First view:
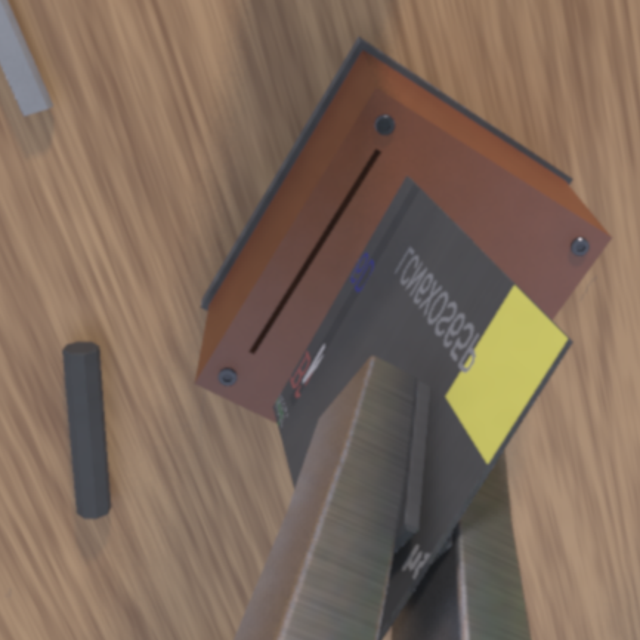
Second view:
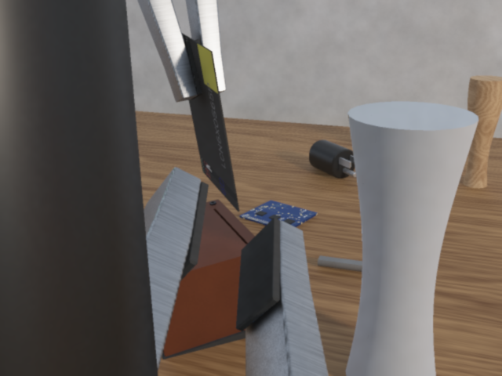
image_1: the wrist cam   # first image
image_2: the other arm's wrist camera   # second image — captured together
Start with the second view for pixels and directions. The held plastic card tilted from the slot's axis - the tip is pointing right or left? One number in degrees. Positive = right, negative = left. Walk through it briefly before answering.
Tip at (220, 190)
50 mm back along its center line: (204, 107)
If it were straight, that would be at (208, 103)
The difference has a component of 4.6 px left
At about 1.92 px/mm, that's 4.6 / 1.92 = 2.4 mm
Its tail end leans asin(2.4 / 50) = 3° that way, so its tip points right
=> 3

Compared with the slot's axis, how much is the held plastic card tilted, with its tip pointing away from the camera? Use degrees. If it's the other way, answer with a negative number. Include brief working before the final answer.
If it were straight, the held plastic card would be seen about 68° from end-on
It's seen about 61° from end-on
Its tail end leans 68 - 61 = 7° towards the camera, so its tip points away from the camera
=> 7

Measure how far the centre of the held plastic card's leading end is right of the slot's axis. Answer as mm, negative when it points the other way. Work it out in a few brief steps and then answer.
Tip at (220, 190), slot at (229, 225)
Gap along the axis ≈ 23.9 mm
Pushed straight in, it lands at (224, 228)
Its miss has a component of 5.0 px left
Scale that way ≈ 1.73 px/mm
Offset = 5.0 / 1.73 = 2.9 mm
=> -2.9

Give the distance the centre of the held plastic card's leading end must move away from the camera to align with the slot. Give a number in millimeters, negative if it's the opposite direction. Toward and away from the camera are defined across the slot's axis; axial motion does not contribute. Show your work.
The second view: tip at (220, 190), slot at (229, 225)
The first view: tip at (339, 295), slot at (312, 255)
Let g be the gap along the axis, d the offset away from the second view's camera, and s the offset to the right in the second view
s ≈ -2.9 mm
In the second view it looks 19.9 mm out along the axis: 0.9 g + 0.43 d = 19.9
In the first view it looks 4.9 mm across the axis (right is positive): -0.77 d - 0.64 s = 4.9
Solving: g = 24.0 mm, d = -4.0 mm
=> 4.0
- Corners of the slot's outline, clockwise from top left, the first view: (373, 151), (379, 155), (256, 351), (250, 348)
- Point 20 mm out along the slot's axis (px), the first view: (314, 289)
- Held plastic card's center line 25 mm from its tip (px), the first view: (363, 341)
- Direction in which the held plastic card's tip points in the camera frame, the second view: [0.13, 0.86, 0.49]
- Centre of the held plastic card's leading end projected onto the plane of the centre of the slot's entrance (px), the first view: (335, 253)

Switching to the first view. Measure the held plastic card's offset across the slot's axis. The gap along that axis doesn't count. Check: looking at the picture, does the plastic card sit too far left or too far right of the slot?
Too far right

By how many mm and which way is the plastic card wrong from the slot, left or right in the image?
4.9 mm right

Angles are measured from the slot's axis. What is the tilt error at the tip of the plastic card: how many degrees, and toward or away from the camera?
2° away from the camera

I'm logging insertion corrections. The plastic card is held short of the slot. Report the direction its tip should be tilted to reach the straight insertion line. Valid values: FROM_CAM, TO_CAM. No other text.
TO_CAM

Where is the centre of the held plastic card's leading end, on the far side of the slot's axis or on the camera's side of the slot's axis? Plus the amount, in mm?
0.1 mm to the camera's side

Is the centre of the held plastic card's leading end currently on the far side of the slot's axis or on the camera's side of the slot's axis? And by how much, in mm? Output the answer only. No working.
0.1 mm to the camera's side
